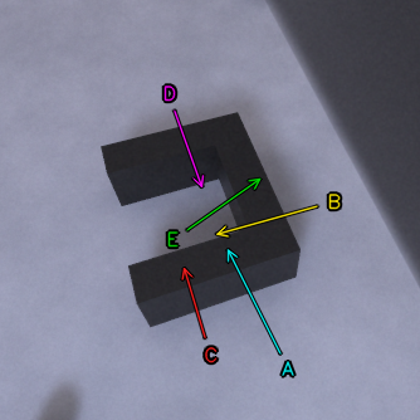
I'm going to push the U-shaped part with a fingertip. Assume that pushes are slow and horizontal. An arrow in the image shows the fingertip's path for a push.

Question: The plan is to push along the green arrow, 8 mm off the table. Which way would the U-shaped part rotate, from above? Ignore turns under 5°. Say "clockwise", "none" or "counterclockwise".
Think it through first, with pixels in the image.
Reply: The push goes from [187, 230] to [259, 179].
In the image, it goes mostly right.
The center of mass is at [211, 207]. Projected to the push's height, it's at [212, 214].
The push's line passes through the center of mass.
Pushing right, through the center of mass, slides it with almost no turn.
Answer: none
